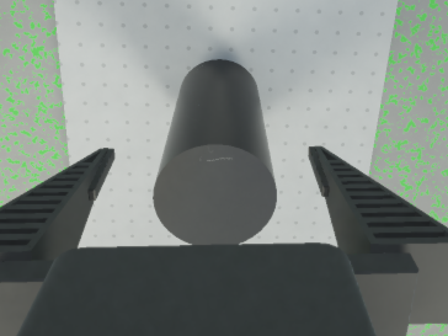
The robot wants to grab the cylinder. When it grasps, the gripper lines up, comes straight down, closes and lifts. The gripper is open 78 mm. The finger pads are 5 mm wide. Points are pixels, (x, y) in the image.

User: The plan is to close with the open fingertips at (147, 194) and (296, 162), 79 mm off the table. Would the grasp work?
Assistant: Yes
